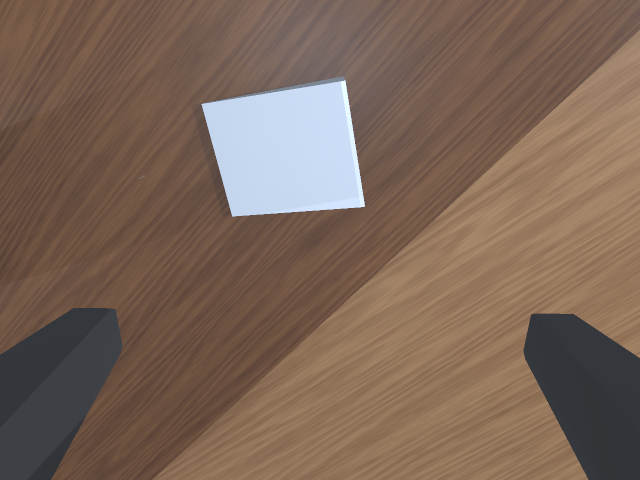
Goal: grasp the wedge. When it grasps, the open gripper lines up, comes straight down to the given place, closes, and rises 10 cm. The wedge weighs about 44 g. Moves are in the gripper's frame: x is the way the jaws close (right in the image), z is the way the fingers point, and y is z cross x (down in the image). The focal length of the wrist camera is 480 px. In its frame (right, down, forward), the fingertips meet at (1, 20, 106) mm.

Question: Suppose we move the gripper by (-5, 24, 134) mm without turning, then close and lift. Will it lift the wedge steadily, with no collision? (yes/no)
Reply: no
